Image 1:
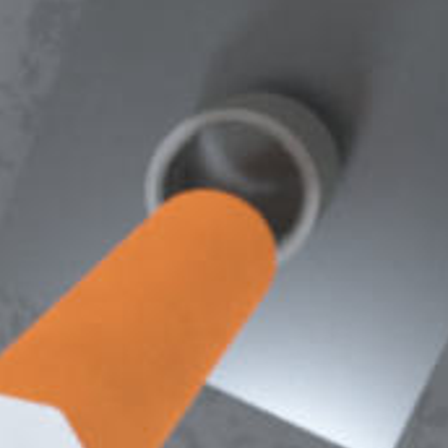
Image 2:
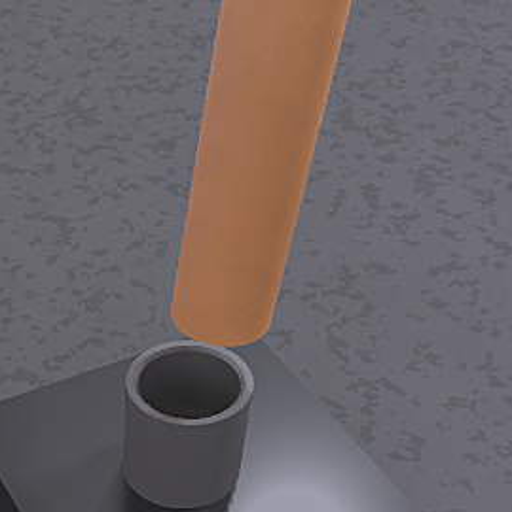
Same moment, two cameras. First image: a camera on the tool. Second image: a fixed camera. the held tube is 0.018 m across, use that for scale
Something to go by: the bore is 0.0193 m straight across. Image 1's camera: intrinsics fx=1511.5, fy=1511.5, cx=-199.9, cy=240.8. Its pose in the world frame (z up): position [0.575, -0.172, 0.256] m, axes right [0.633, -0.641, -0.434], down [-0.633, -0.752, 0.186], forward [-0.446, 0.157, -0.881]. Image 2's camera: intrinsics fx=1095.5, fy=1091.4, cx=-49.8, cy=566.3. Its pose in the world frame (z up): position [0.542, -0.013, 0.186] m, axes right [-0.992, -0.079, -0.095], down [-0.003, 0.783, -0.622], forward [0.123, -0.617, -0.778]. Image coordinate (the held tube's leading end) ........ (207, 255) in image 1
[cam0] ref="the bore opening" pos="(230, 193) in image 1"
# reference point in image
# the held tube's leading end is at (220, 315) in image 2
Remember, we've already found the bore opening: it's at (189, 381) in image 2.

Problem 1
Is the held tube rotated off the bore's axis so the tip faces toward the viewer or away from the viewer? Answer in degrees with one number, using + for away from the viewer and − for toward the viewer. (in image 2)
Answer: -2
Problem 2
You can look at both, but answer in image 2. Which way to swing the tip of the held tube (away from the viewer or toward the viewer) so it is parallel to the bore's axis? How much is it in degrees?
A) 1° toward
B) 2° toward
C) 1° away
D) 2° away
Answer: D
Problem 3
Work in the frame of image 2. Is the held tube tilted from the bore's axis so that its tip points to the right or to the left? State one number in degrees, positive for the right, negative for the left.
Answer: -4
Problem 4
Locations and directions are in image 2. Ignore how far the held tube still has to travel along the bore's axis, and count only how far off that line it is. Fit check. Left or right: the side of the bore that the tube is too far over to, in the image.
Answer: Right
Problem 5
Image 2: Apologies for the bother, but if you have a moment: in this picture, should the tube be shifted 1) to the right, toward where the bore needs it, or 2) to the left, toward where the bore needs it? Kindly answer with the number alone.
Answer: 2
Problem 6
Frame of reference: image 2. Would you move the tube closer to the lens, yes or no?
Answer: Yes
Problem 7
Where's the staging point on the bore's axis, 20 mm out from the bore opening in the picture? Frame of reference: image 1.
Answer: (201, 218)
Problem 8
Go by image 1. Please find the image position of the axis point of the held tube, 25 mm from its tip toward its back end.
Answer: (159, 310)
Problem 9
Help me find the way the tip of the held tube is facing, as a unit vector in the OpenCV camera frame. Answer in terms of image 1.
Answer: [0.46, -0.26, 0.85]
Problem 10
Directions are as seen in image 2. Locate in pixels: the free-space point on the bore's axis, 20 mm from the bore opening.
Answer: (197, 295)
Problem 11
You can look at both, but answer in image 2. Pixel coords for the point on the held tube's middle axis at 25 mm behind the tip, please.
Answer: (246, 192)
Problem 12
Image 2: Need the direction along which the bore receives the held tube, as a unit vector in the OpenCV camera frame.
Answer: [0.09, 0.62, 0.78]
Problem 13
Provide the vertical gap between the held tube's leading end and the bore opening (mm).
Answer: 12.0
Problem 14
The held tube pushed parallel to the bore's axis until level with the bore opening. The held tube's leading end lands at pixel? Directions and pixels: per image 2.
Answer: (214, 365)
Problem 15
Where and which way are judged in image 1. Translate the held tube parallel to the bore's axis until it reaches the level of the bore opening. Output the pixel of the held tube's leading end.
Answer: (224, 238)
